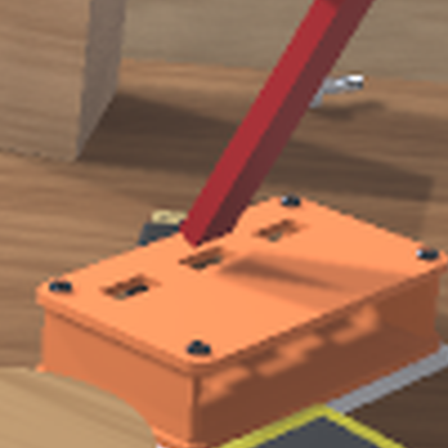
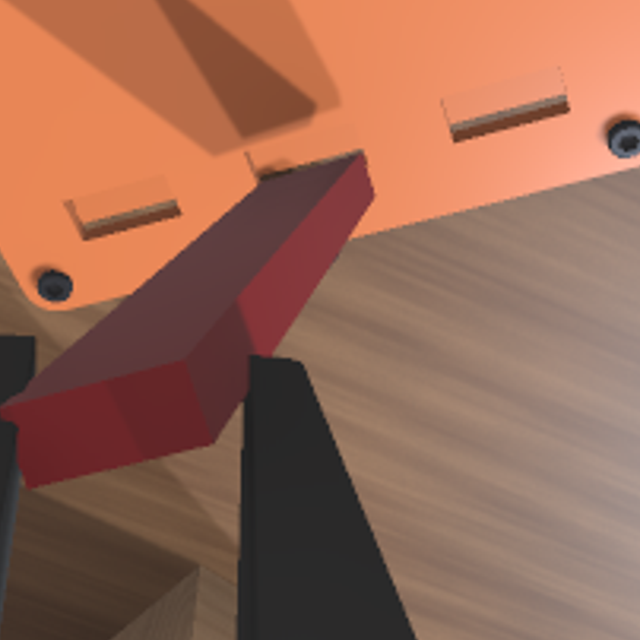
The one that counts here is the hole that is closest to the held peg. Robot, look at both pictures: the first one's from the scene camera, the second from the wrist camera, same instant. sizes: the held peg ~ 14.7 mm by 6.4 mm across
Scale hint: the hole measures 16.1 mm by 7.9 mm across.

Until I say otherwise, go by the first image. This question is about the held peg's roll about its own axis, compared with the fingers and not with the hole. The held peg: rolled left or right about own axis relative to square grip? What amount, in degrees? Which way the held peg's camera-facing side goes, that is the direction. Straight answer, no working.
Right, 24°

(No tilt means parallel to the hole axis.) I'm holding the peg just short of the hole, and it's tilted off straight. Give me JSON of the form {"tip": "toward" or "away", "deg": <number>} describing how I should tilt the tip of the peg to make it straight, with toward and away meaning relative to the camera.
{"tip": "toward", "deg": 18}

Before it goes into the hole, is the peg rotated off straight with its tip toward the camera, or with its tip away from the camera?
It's rotated with its tip away from the camera.

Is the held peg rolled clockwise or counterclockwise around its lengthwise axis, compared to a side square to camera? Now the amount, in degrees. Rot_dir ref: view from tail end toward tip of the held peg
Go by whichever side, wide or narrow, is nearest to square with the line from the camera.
Can't tell exactly from this view: somewhere between 37° clockwise and 0°. I'd look again from closer, or from another side.

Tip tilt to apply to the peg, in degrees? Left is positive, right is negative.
-22°

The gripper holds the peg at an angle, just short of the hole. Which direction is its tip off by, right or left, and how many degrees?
Left, 22 degrees

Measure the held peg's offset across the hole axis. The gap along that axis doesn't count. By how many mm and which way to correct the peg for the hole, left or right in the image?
1.4 mm right

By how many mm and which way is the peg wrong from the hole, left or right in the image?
1.4 mm left

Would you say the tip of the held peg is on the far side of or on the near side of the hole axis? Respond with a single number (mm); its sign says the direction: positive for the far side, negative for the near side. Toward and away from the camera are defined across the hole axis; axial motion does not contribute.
-0.8

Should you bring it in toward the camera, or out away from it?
Out away from it

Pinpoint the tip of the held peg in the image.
[204, 232]

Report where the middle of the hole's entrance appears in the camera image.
[208, 258]

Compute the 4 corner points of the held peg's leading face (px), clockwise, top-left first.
[177, 231], [214, 216], [231, 233], [194, 248]

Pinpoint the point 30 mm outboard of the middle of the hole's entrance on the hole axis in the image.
[215, 148]

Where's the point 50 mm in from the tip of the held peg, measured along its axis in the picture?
[290, 90]

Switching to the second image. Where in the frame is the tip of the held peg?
[317, 189]

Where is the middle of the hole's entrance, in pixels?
[306, 159]

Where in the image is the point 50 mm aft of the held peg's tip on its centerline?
[243, 271]

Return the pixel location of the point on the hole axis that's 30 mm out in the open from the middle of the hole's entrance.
[307, 295]

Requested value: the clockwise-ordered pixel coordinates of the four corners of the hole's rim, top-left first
[243, 151], [353, 121], [368, 166], [261, 194]

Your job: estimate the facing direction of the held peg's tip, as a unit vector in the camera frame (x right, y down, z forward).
[0.25, -0.23, 0.94]

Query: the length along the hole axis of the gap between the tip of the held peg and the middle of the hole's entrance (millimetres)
7.4 mm

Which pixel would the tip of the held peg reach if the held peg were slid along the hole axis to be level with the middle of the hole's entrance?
[317, 158]

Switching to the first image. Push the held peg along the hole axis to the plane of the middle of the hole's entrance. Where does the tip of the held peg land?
[202, 258]

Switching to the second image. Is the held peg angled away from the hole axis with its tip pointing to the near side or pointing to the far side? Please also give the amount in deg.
Far side, 26°

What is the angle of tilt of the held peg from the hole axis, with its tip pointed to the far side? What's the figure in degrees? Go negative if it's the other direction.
26
